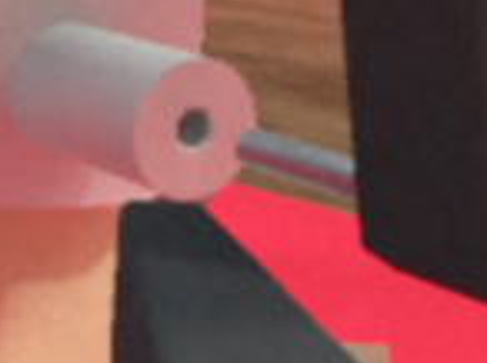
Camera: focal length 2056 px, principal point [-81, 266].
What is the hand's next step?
It's lined up and straight, so slide it straight in.
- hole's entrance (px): [194, 129]
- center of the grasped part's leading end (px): [248, 146]
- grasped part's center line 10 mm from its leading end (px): [309, 165]
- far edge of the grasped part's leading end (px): [263, 151]
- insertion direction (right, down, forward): [-0.43, -0.23, 0.87]
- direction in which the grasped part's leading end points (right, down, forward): [-0.44, -0.23, 0.87]
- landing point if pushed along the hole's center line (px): [194, 129]
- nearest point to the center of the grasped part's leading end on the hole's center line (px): [249, 146]
